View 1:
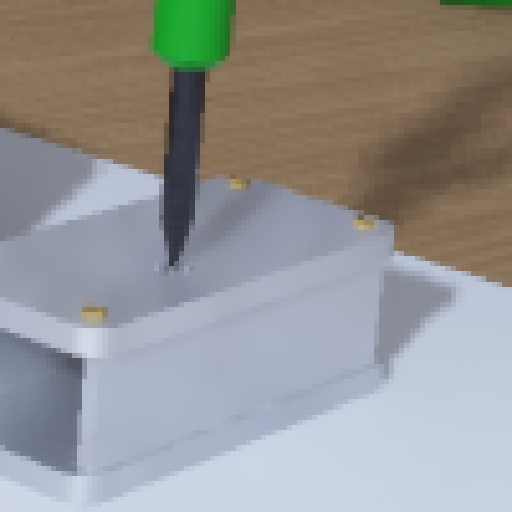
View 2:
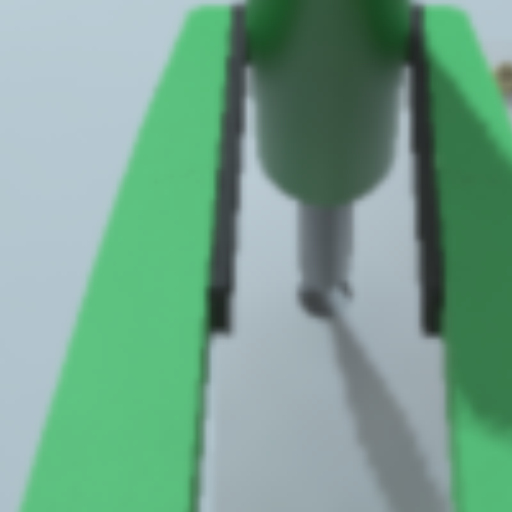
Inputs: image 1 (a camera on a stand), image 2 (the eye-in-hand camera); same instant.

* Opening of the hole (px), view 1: (173, 268)
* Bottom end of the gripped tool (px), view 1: (173, 268)
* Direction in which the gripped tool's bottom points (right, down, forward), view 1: [-0.09, 0.97, 0.22]
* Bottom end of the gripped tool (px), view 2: (324, 293)
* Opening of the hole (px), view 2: (324, 294)
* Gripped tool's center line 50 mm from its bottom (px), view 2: (327, 77)
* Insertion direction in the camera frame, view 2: [-0.02, 0.50, 0.87]
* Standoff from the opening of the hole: 0 mm
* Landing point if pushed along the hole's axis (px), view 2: (324, 293)
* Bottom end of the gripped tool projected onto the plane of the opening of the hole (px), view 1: (173, 269)
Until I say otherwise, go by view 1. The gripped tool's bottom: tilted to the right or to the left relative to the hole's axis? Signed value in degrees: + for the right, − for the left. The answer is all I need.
0
